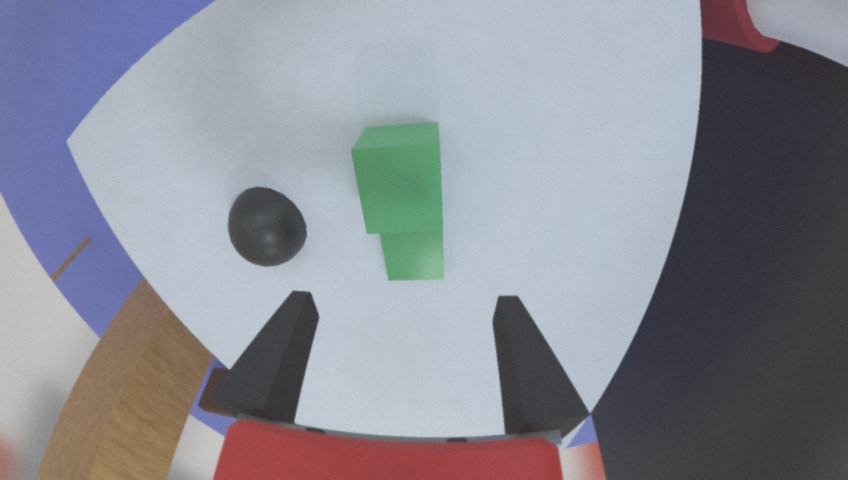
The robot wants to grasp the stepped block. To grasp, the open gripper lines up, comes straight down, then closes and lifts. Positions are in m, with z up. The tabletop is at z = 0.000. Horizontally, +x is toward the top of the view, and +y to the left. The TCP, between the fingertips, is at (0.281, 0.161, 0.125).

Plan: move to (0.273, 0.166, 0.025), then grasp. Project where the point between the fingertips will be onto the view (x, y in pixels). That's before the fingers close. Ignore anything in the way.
(406, 197)

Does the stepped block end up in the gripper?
Yes

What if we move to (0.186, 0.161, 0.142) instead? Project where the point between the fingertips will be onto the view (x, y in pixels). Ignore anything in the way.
(409, 427)

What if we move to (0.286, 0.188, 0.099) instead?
(345, 253)

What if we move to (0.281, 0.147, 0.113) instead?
(437, 286)

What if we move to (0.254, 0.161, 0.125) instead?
(405, 345)

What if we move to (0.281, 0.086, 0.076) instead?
(550, 235)

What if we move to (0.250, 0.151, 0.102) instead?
(428, 313)

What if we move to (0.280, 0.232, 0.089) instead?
(273, 247)

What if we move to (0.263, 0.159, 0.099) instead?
(411, 290)
